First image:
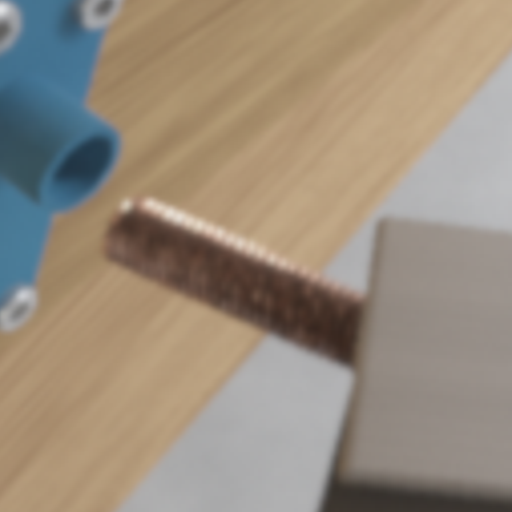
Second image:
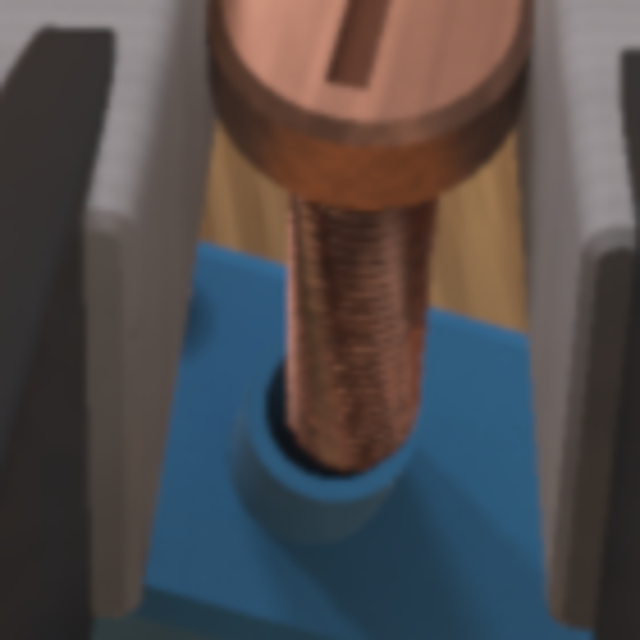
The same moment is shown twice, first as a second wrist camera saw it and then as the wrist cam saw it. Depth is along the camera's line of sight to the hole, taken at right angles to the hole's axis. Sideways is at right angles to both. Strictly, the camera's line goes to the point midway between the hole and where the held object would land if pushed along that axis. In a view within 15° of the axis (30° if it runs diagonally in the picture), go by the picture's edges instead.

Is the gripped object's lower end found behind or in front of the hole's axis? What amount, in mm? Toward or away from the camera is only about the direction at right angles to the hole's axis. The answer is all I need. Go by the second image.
in front, 2.7 mm
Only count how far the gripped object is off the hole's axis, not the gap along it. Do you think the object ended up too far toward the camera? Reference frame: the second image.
Yes
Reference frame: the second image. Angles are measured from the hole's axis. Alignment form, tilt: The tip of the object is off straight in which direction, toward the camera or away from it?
The tip is off straight by 4° toward the camera.
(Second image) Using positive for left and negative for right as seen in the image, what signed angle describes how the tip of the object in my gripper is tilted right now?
-10°
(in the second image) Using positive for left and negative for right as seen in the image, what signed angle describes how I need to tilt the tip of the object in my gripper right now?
10°
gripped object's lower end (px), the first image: (124, 228)
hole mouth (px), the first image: (82, 169)
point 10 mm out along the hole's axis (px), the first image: (146, 217)
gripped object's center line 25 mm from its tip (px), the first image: (324, 317)
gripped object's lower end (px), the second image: (353, 408)
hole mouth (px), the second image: (334, 407)
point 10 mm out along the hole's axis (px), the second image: (358, 359)
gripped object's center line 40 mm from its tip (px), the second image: (370, 32)
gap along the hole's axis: 9.6 mm
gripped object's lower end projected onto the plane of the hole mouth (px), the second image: (331, 452)
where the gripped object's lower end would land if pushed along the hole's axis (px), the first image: (61, 181)
